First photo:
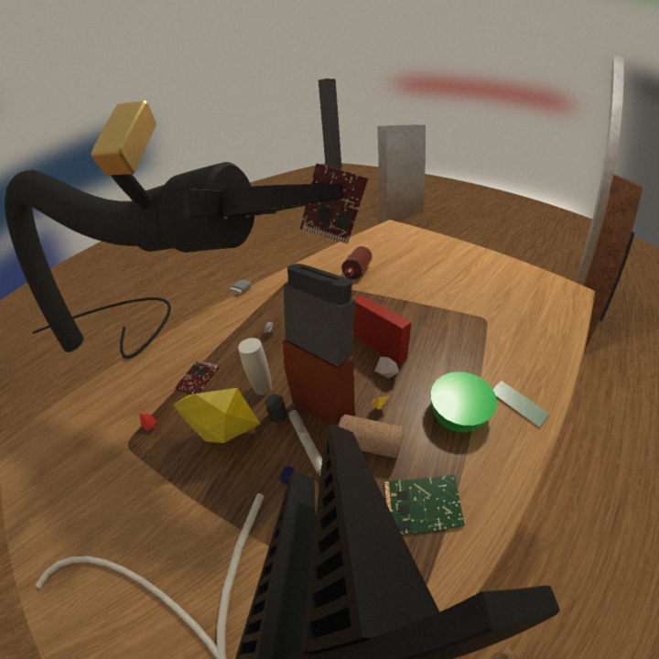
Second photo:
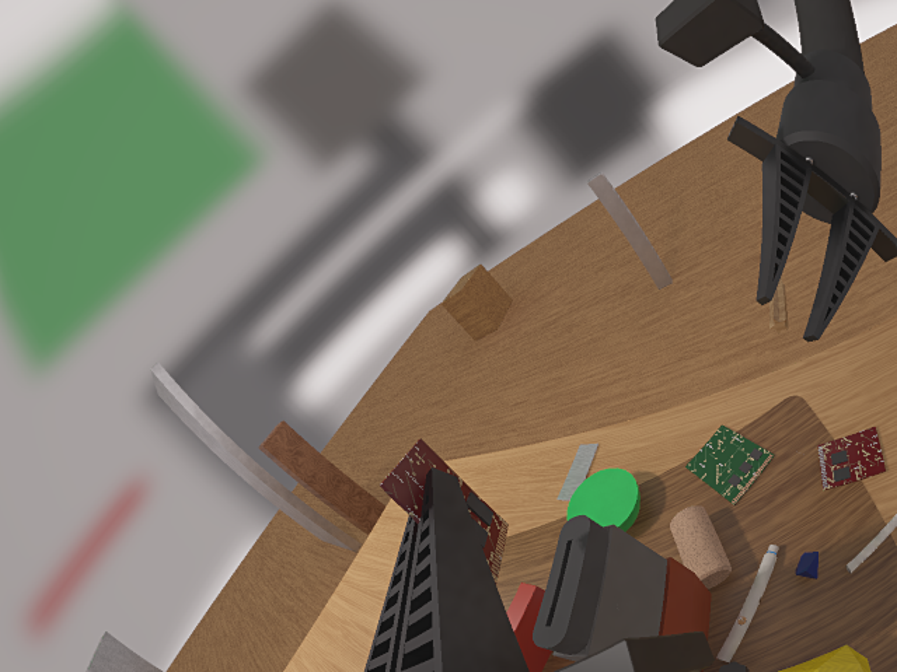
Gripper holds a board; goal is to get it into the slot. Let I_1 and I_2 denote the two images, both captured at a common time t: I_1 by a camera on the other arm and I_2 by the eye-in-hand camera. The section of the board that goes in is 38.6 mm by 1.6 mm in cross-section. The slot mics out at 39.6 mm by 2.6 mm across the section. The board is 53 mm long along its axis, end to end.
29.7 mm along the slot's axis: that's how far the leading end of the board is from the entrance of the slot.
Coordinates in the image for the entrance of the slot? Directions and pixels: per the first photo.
(318, 273)

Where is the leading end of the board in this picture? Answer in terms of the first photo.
(323, 236)

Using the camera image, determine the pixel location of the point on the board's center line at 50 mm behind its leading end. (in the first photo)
(341, 173)

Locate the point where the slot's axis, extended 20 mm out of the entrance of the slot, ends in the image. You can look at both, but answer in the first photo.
(318, 248)

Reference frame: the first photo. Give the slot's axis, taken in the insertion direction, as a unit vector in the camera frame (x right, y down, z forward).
[-0.04, 0.86, 0.51]

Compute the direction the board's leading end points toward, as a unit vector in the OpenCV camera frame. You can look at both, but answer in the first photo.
[-0.25, 0.77, 0.59]

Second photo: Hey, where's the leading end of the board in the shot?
(501, 553)

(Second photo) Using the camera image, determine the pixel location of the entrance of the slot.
(559, 581)

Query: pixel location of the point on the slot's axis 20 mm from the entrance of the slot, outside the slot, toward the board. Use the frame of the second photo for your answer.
(526, 564)

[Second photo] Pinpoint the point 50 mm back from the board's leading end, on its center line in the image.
(407, 464)

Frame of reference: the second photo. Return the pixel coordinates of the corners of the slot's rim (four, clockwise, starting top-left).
(567, 540), (572, 539), (550, 626), (545, 626)

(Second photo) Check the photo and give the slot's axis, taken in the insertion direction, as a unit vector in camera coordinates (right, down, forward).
[0.77, 0.63, 0.12]

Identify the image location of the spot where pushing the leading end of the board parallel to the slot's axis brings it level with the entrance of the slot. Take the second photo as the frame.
(552, 580)

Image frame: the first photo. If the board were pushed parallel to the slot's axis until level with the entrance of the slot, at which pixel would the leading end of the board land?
(322, 271)

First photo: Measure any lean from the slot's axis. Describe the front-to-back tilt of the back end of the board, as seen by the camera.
Leaning toward the camera

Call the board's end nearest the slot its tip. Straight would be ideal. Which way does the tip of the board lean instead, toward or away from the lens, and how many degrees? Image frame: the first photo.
Away from the lens, 7°

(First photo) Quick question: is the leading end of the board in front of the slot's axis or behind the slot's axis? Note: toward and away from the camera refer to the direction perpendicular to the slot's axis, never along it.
Behind

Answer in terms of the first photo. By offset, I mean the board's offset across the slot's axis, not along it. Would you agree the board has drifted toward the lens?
No

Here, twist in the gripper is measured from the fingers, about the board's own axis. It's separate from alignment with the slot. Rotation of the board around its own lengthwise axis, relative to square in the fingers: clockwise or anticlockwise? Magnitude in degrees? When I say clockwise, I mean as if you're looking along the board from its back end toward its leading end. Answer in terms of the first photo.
Anticlockwise, 7 degrees

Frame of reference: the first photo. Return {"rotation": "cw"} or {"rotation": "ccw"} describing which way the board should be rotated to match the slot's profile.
{"rotation": "cw"}

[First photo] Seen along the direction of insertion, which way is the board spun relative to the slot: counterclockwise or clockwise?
It's spun counterclockwise.

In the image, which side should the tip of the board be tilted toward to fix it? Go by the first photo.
Right

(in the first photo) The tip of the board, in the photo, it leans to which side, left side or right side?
left

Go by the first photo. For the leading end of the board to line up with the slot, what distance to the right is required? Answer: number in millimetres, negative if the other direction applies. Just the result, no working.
-4

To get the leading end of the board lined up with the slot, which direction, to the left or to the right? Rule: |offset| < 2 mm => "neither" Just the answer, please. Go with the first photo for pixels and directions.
Left
